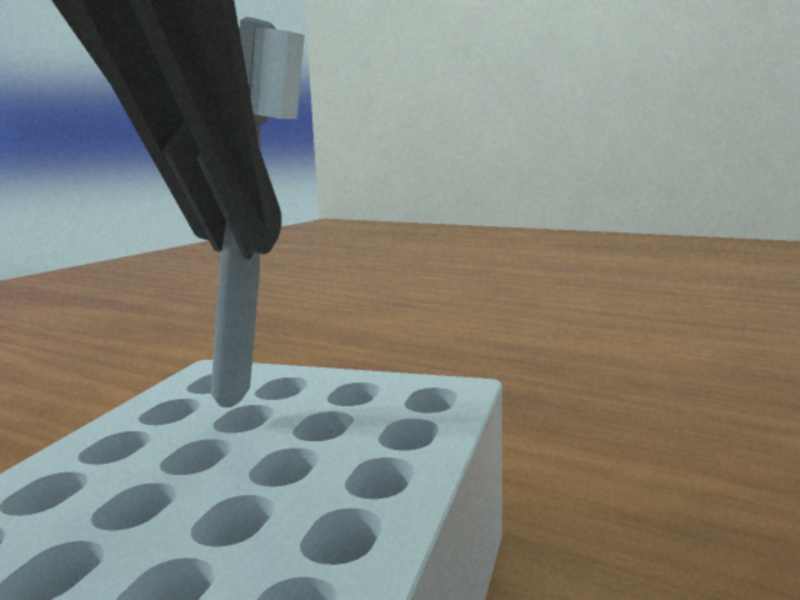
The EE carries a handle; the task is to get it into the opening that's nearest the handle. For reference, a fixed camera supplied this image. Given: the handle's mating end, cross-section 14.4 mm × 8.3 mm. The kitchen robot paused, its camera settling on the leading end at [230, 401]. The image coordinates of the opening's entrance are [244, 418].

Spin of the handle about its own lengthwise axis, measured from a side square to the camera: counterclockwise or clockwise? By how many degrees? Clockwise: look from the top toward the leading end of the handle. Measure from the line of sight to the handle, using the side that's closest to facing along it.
Clockwise, 30°

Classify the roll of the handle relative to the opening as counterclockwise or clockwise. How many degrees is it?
Clockwise, 2°

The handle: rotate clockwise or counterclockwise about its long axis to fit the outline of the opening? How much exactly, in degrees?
Counterclockwise, 2°

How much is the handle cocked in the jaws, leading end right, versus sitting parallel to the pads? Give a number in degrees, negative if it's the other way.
1

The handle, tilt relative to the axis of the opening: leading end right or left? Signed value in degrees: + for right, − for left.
-9

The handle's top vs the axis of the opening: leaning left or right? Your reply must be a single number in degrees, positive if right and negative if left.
9

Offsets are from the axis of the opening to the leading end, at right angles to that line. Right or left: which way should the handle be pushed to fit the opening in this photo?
It should be pushed to the right.

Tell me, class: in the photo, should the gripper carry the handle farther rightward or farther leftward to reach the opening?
It should carry it farther rightward.

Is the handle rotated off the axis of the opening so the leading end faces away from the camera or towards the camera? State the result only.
Away

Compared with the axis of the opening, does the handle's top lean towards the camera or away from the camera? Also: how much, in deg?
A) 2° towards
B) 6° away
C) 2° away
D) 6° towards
D
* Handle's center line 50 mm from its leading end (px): [242, 240]
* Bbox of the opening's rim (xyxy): [212, 404, 274, 433]
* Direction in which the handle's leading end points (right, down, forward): [-0.14, 0.94, 0.30]
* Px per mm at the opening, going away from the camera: 1.2
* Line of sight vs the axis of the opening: 68°
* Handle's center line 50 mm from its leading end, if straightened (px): [213, 236]
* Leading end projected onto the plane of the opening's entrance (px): [232, 423]
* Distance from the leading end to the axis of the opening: 4.9 mm
